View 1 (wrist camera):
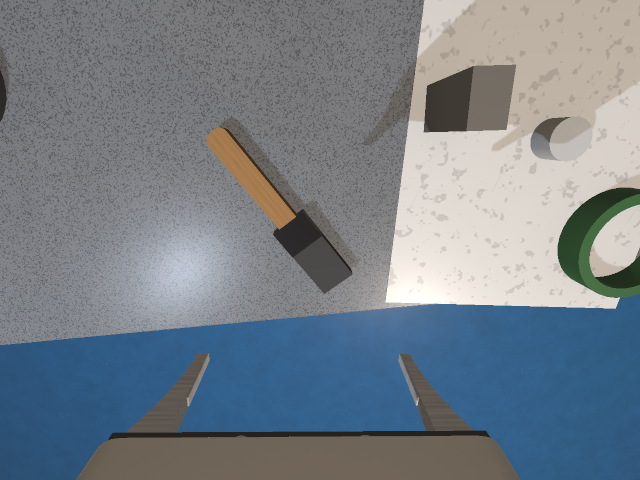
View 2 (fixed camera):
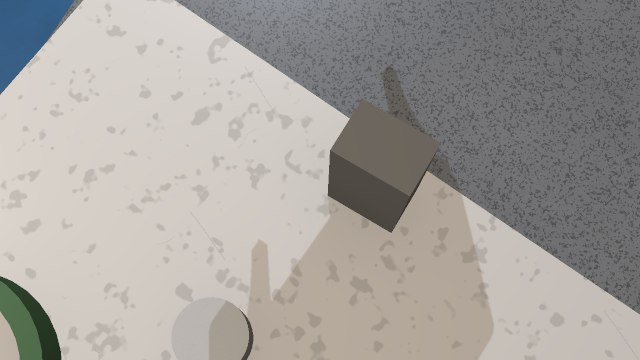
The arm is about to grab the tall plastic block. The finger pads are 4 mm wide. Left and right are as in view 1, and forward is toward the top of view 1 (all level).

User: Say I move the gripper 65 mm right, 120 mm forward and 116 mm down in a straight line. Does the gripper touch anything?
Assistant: Yes.
